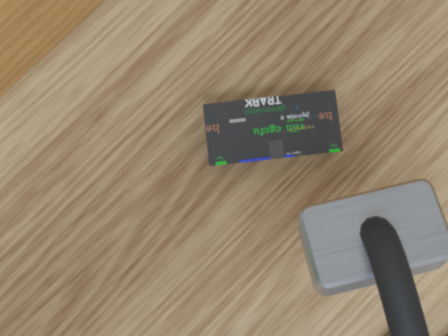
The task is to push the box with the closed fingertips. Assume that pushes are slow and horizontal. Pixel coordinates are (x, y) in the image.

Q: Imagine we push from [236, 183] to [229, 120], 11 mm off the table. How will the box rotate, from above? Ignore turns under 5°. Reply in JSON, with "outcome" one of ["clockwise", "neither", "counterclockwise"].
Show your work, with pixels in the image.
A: In the image, it goes mostly up.
The center of mass is at [271, 128].
The push's line passes left of the center of mass.
Pushing up, left of the center of mass, turns it clockwise.
Answer: {"outcome": "clockwise"}
